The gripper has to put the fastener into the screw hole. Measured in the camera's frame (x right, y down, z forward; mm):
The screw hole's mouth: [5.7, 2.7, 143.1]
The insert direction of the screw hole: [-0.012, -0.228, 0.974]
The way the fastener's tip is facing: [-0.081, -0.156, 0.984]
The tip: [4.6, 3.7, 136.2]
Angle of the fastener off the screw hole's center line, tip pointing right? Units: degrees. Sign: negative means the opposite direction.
-4
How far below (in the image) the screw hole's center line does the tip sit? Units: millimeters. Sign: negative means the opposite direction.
-0.5
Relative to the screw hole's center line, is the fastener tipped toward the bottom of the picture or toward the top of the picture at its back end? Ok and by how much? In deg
up, 4 degrees
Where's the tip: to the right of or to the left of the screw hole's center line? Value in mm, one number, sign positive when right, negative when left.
-1.2
